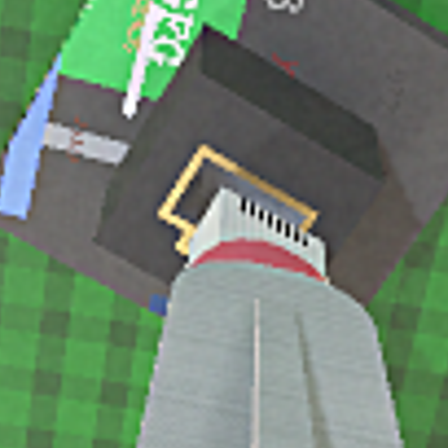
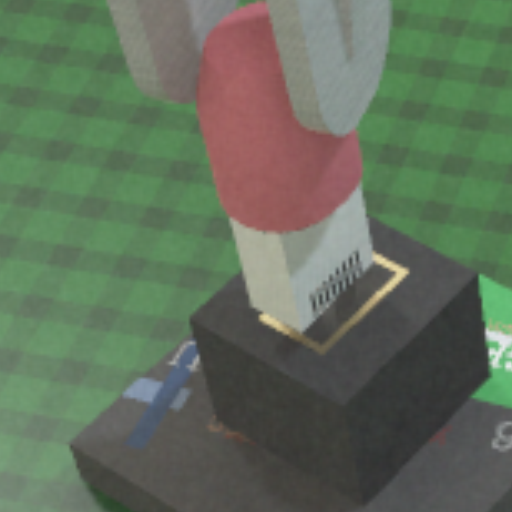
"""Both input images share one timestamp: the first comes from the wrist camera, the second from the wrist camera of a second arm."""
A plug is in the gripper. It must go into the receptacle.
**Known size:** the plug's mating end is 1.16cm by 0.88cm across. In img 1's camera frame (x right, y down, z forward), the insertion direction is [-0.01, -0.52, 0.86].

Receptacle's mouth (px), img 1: (238, 214)
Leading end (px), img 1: (256, 240)
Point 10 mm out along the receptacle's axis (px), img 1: (236, 253)
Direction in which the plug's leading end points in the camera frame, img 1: [-0.01, -0.52, 0.86]
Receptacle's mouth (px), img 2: (334, 295)
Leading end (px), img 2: (314, 284)
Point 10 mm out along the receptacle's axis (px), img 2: (321, 229)
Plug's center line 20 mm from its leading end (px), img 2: (284, 147)
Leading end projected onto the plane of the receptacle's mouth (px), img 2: (319, 308)
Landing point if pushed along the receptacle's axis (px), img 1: (257, 226)

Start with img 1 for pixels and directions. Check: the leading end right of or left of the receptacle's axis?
Right

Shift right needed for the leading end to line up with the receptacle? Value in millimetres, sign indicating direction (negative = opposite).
-2

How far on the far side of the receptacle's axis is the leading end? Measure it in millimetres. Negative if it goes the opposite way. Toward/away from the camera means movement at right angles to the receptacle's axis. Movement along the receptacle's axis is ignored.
1
